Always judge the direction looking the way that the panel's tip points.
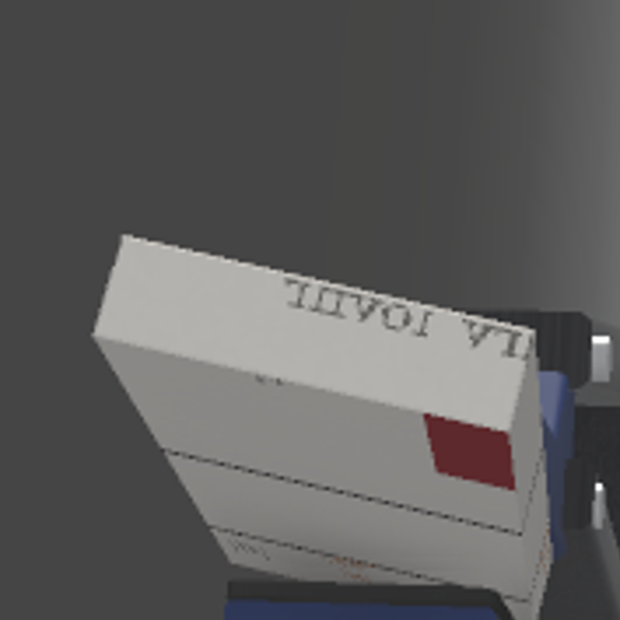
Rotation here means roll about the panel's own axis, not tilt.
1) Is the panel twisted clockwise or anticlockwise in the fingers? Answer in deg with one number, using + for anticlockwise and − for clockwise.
10.7
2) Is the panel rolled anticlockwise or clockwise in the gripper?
anticlockwise
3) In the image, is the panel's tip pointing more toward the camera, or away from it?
toward
